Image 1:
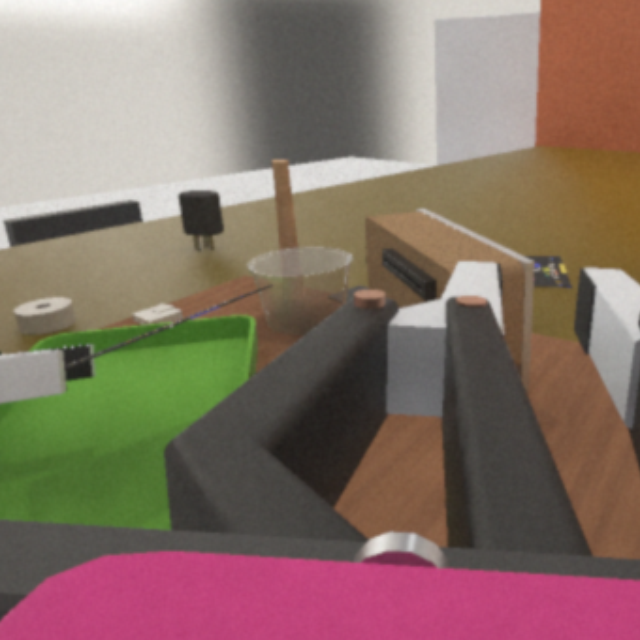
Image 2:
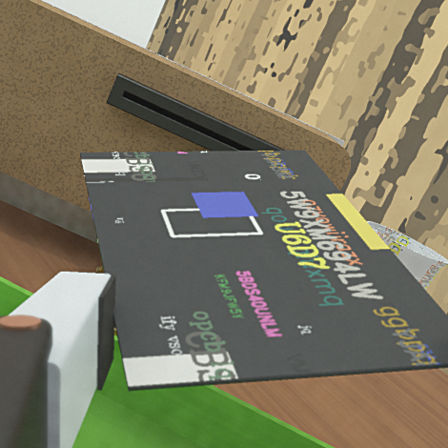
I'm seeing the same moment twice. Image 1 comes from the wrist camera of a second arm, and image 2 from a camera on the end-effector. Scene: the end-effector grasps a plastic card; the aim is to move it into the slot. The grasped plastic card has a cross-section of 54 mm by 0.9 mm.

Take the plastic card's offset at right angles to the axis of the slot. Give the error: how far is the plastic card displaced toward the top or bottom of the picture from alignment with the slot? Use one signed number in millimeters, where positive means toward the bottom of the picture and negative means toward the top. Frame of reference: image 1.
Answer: -1.4 mm
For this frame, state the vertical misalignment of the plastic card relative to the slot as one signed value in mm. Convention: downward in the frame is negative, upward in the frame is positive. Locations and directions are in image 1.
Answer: +1.4 mm
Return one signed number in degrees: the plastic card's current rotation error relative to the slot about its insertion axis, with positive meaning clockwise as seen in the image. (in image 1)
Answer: -21
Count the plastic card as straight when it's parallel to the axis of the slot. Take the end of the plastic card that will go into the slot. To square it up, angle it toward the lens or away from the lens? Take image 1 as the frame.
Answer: Toward the lens
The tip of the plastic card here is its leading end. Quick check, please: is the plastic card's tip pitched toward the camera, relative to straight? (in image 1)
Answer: No
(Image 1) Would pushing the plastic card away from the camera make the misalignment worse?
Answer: No
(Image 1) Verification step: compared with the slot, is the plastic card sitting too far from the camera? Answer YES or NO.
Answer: NO
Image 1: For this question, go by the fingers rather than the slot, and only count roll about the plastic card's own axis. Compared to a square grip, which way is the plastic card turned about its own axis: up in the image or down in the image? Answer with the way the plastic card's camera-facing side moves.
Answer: Down
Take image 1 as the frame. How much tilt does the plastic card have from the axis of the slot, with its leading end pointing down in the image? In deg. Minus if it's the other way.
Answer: -13
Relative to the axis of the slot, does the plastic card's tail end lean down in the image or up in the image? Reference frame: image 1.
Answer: Down
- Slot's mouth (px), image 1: [401, 273]
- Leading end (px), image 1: [251, 292]
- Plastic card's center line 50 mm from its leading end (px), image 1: [137, 338]
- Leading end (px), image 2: [195, 152]
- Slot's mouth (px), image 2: [200, 129]
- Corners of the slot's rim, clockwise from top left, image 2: [125, 91], [275, 160], [273, 165], [123, 97]
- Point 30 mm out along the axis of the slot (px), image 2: [196, 138]
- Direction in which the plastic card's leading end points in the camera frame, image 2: [-0.20, -0.52, 0.83]
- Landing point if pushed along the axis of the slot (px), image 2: [205, 125]
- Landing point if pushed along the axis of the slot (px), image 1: [402, 270]
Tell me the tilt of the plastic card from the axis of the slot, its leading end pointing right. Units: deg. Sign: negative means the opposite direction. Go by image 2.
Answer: -14
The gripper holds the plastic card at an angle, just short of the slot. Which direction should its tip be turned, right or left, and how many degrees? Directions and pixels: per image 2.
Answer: Right, 14 degrees
